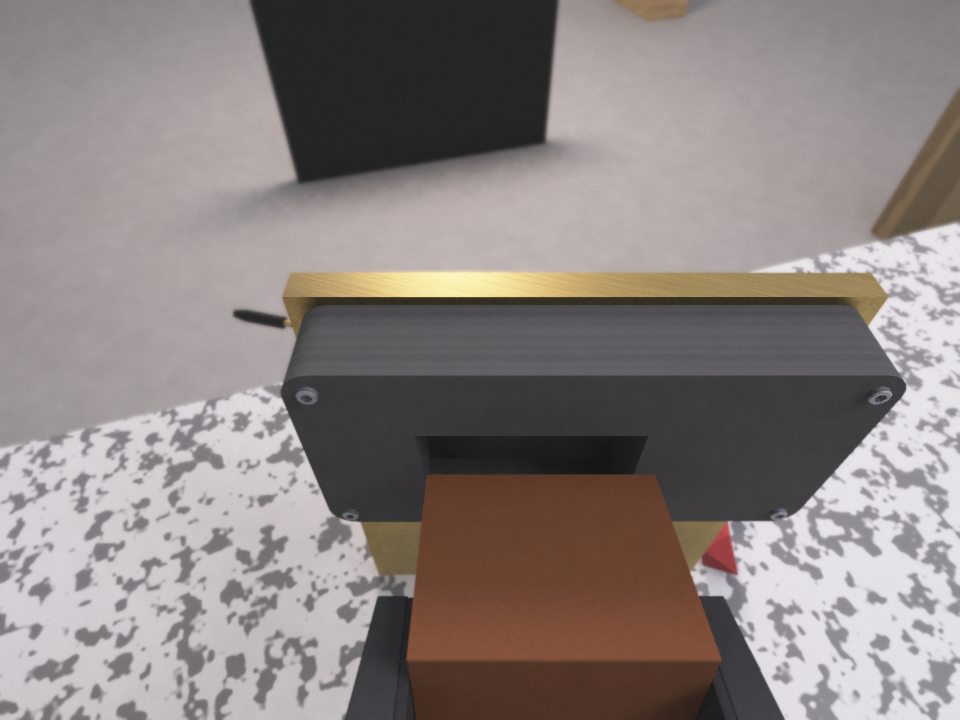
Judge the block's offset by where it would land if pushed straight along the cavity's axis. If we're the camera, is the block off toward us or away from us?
away from us

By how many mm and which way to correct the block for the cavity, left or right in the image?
1.5 mm left

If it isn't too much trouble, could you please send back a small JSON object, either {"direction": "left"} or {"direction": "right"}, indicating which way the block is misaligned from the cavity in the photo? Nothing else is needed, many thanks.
{"direction": "right"}

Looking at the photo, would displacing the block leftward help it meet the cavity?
Yes

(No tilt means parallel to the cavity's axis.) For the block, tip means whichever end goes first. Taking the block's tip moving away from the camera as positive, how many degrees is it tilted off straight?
14°

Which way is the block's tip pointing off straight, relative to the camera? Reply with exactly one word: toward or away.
away

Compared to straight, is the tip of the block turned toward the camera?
No
